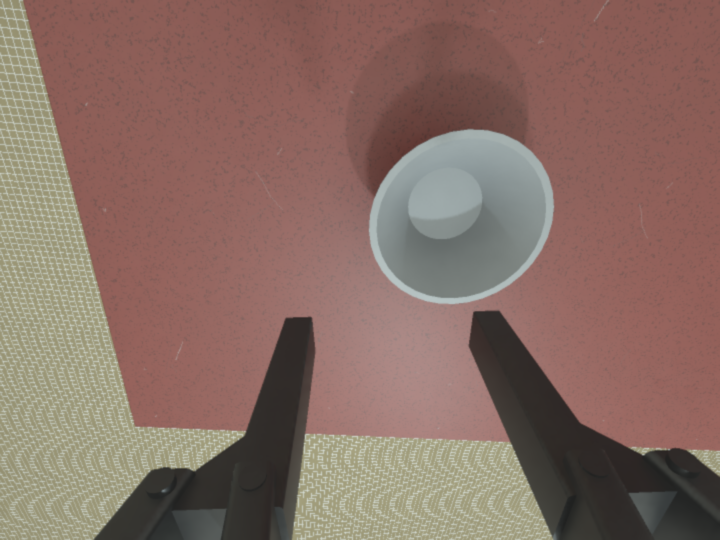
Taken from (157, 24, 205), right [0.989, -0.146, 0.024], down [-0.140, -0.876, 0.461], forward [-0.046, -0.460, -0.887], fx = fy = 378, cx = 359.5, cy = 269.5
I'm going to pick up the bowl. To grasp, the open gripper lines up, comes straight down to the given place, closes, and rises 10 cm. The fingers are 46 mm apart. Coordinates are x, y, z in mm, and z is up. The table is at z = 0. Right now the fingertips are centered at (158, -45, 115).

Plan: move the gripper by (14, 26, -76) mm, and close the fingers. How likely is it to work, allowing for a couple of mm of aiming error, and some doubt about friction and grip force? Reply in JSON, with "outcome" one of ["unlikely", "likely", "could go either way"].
{"outcome": "unlikely"}

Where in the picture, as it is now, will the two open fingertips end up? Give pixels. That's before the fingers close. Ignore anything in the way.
(348, 177) and (453, 174)

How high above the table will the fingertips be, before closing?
40 mm

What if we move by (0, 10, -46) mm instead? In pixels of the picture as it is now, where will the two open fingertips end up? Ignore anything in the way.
(318, 242) and (437, 238)

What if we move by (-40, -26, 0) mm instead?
(210, 414) and (349, 409)

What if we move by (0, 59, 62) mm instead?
(85, 216) and (692, 197)
